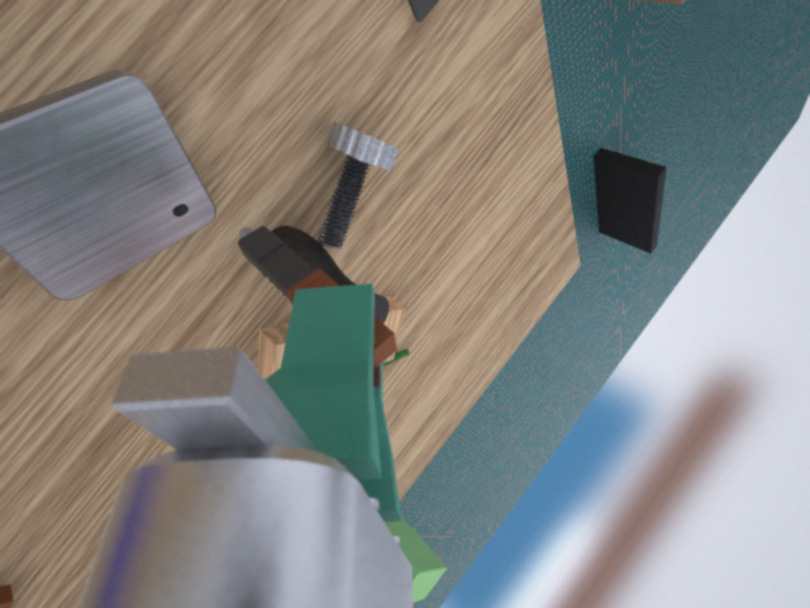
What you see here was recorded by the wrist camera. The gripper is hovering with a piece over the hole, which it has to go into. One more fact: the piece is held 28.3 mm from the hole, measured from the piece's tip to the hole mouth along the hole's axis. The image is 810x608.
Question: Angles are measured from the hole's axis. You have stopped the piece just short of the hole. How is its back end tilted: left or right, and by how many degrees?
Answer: Right, 2°
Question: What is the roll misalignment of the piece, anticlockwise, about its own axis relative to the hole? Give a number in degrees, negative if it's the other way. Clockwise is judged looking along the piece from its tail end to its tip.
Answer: 0
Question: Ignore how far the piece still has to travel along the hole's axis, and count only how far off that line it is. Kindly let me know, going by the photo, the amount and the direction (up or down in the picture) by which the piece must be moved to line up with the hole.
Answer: Down, 0.7 mm
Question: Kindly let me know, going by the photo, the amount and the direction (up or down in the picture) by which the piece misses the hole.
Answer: Up, 0.7 mm
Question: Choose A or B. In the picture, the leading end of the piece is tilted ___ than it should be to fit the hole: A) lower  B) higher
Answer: B
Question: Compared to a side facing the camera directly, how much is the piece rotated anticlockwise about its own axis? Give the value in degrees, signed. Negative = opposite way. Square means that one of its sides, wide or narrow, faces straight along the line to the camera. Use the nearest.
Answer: -18
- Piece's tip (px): [243, 230]
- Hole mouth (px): [180, 210]
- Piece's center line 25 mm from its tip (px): [289, 272]
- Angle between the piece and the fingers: 42 degrees
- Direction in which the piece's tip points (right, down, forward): [-0.69, -0.56, 0.45]
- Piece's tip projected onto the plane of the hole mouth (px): [205, 200]
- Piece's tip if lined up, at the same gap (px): [216, 243]
